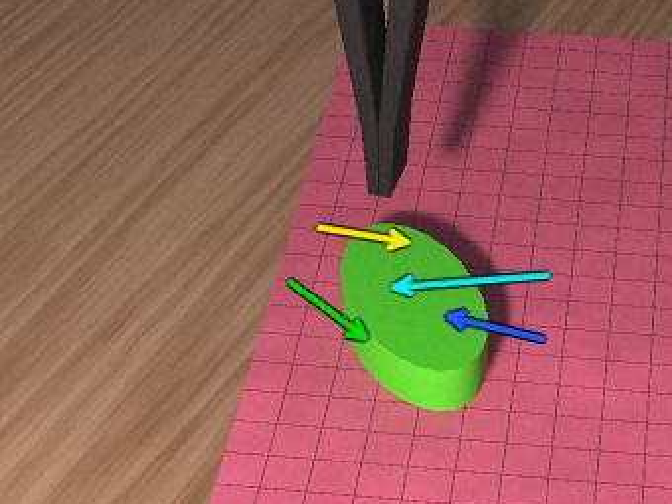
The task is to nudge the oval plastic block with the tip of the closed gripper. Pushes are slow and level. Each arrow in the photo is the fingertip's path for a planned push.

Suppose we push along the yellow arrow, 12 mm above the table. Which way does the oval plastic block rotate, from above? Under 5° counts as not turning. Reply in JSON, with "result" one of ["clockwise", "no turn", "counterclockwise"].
{"result": "clockwise"}
